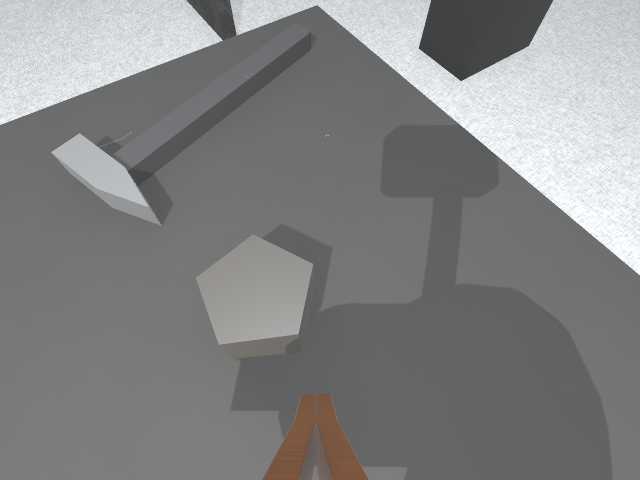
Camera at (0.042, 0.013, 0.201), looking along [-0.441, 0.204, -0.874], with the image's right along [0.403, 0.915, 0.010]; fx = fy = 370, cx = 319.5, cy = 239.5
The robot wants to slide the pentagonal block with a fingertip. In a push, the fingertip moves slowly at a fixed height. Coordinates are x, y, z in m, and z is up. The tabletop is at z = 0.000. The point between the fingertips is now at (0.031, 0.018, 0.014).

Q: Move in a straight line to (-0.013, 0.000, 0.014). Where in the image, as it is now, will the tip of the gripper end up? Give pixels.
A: (248, 341)

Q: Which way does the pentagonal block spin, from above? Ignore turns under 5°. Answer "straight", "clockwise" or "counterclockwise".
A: clockwise

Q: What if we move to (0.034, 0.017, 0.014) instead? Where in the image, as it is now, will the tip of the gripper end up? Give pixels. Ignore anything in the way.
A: (317, 421)

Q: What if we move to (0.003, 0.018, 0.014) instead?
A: (293, 356)

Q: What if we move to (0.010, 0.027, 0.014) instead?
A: (316, 362)
